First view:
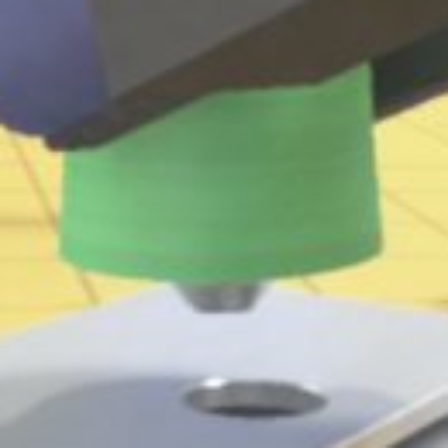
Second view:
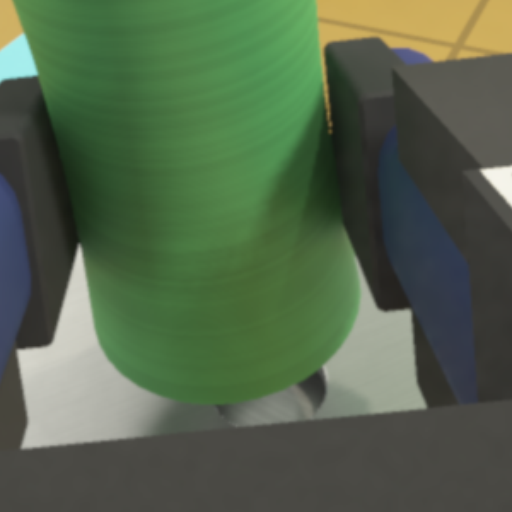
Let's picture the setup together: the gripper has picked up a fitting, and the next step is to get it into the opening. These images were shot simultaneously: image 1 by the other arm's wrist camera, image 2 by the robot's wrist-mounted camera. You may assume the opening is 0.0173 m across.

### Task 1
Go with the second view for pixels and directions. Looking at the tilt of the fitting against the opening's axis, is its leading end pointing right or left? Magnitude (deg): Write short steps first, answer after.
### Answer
Leading end at [231, 327]
50 mm back along its center line: [175, 35]
If it were straight, that would be at [195, 36]
The difference has a component of 20.3 px left
At about 8.59 px/mm, that's 20.3 / 8.59 = 2.4 mm
Its upper end leans asin(2.4 / 50) = 3° that way, so its leading end points right
Answer: right, 3 degrees

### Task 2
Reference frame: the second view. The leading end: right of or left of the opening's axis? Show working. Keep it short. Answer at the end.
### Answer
Leading end at [231, 327], opening at [267, 381]
Gap along the axis ≈ 11.4 mm
Pushed straight in, it lands at [237, 380]
Its miss has a component of 29.4 px left
Scale that way ≈ 6.76 px/mm
Offset = 29.4 / 6.76 = 4.3 mm
Answer: left

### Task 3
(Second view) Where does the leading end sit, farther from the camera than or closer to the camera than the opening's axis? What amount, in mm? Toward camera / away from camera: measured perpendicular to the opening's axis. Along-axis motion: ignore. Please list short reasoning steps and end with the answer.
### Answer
The second view: leading end at [231, 327], opening at [267, 381]
The first view: leading end at [223, 306], opening at [254, 397]
Let g be the gap along the axis, d the offset away from the second view's camera, and s the offset to the right in the second view
s ≈ -4.3 mm
In the second view it looks 7.7 mm out along the axis: 0.62 g + 0.78 d + 0.02 s = 7.7
In the first view it looks 10.5 mm out along the axis: 0.97 g + 0.19 d + 0.17 s = 10.5
Solving: g = 11.4 mm, d = 0.9 mm
Answer: farther, 0.9 mm

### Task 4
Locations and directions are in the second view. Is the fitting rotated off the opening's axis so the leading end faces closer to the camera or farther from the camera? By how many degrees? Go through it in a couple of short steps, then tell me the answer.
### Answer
Leading end at [231, 327]
50 mm back along its center line: [175, 35]
If it were straight, that would be at [195, 36]
The difference has a component of 3.8 px farther from the camera
At about 4.71 px/mm, that's 3.8 / 4.71 = 0.8 mm
Its upper end leans asin(0.8 / 50) = 1° that way, so its leading end points closer to the camera
Answer: closer, 1 degree
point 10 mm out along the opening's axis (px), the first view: [256, 314]
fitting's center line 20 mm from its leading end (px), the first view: [219, 134]
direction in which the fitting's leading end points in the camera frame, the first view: [0.00, 0.97, 0.23]
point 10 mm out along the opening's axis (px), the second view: [263, 336]
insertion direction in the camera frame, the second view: [0.12, 0.81, 0.57]
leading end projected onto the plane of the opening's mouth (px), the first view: [221, 402]
